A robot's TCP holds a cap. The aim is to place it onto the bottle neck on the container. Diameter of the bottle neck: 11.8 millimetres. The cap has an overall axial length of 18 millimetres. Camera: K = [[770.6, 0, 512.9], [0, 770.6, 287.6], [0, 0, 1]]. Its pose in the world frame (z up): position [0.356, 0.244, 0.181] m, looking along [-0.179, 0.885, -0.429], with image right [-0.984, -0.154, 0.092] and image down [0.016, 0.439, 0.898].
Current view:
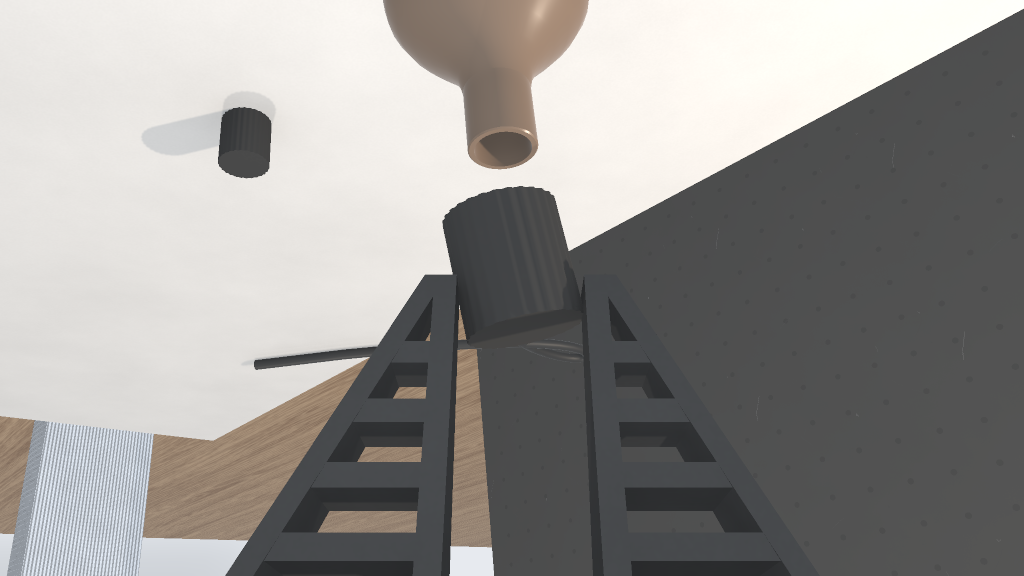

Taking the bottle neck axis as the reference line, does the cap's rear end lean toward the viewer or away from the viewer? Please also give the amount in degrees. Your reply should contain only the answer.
Away, 8 degrees
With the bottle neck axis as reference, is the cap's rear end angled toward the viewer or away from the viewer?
Away
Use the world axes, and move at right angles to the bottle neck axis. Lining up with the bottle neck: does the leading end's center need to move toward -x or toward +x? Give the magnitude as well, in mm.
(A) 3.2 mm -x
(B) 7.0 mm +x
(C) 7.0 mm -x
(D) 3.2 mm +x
A
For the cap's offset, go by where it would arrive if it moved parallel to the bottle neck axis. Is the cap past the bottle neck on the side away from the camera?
No
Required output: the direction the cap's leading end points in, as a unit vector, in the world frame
[0.15, -0.11, -0.98]
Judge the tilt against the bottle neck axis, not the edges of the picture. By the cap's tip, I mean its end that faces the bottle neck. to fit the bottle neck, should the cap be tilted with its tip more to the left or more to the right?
right
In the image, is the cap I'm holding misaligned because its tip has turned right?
No
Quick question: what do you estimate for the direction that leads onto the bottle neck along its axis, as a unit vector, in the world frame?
[0.00, 0.00, -1.00]
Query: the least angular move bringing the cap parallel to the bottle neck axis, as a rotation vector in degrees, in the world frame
[7, 8, 0]
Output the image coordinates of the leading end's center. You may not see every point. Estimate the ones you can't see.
[499, 213]
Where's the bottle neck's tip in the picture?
[503, 149]
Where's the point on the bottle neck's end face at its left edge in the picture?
[467, 153]
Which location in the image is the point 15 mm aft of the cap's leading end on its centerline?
[521, 308]
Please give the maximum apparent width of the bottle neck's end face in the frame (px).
71 px
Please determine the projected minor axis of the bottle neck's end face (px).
42 px
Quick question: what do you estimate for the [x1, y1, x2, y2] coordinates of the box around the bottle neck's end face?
[467, 127, 538, 169]
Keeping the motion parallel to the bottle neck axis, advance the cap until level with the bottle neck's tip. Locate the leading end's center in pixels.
[489, 120]
